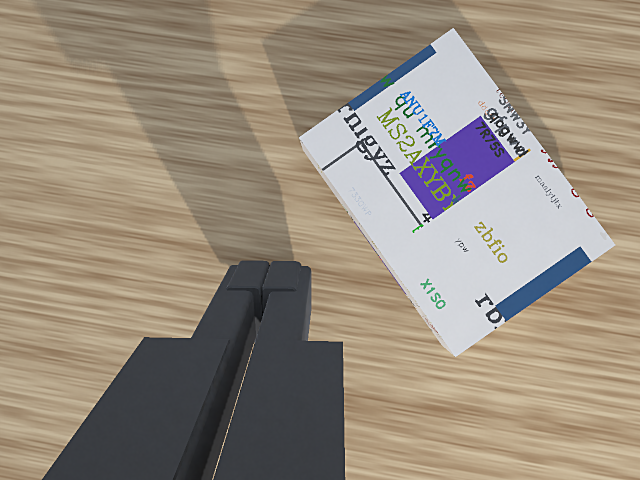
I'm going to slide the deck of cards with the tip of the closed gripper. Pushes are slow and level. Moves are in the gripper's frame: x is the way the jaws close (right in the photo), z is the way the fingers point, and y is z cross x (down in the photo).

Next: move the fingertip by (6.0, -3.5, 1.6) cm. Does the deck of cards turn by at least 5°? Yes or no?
Yes
